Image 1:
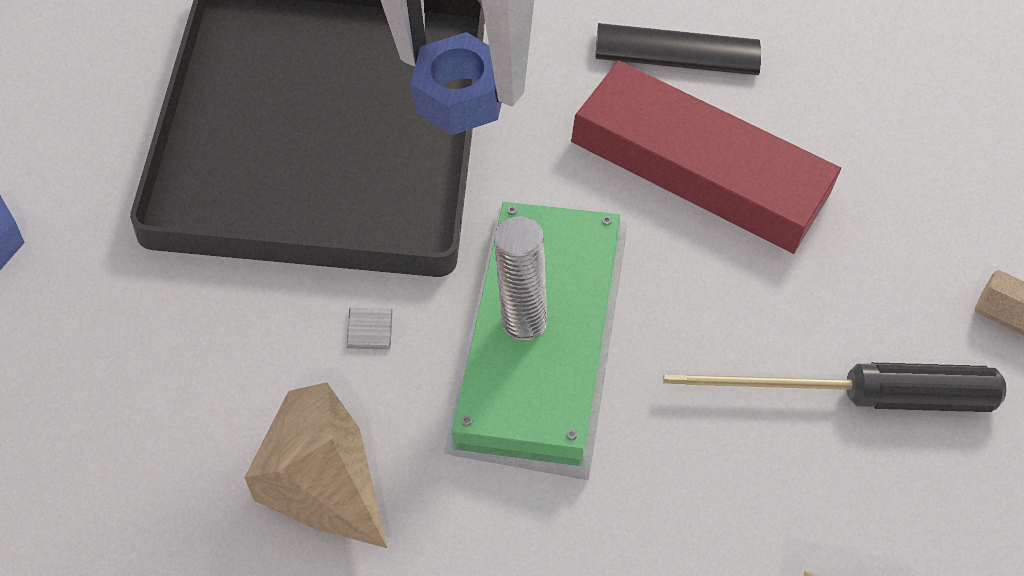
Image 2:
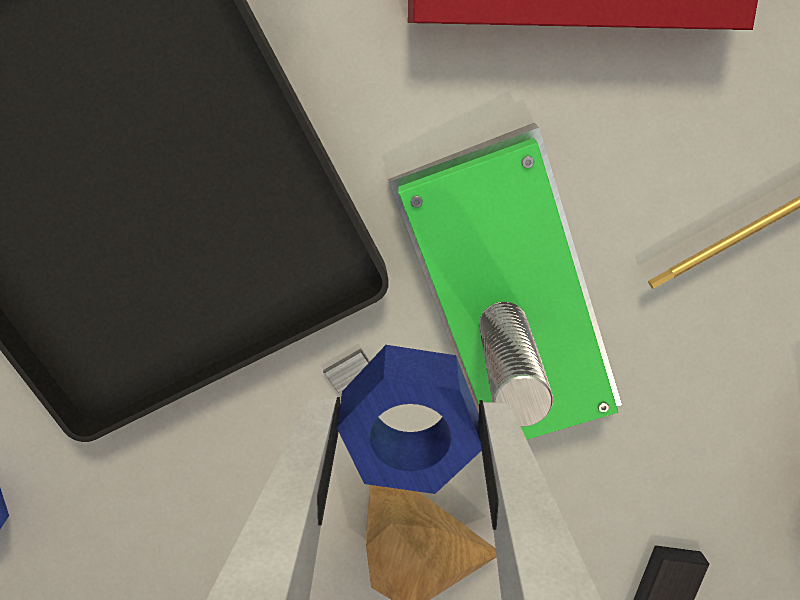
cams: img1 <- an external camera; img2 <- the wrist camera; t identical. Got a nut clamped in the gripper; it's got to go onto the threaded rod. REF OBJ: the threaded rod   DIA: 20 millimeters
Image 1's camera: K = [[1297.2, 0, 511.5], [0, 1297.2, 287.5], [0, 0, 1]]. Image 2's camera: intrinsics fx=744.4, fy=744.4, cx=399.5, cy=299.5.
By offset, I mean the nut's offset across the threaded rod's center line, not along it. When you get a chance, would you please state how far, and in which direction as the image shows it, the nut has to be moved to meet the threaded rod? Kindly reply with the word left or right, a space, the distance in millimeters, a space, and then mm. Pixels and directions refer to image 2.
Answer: right 33 mm
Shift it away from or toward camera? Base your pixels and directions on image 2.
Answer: Away
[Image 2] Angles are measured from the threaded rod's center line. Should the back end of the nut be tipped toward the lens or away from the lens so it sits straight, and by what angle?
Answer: Toward the lens, 3°
